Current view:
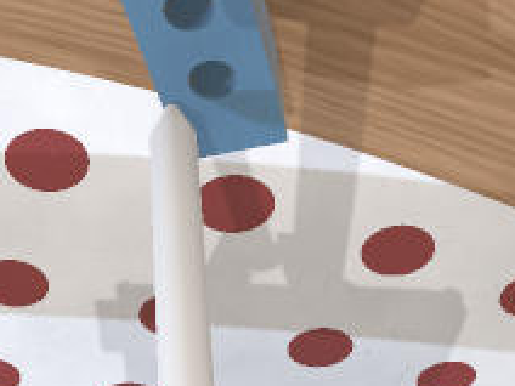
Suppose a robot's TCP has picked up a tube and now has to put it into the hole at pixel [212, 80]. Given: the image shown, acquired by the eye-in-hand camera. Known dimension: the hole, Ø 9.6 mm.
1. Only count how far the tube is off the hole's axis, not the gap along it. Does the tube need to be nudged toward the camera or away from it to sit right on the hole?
Toward it

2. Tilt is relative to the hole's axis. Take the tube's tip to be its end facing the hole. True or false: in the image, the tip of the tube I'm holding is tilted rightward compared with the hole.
False

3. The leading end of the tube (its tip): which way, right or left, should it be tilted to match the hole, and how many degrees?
Right, 3°

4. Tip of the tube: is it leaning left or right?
Left.

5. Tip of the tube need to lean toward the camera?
No

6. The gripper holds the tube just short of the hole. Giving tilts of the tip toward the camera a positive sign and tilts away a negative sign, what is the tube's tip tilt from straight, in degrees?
+9°

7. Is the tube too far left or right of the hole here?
left

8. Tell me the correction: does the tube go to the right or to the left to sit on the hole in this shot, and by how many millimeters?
To the right, 8.0 millimeters
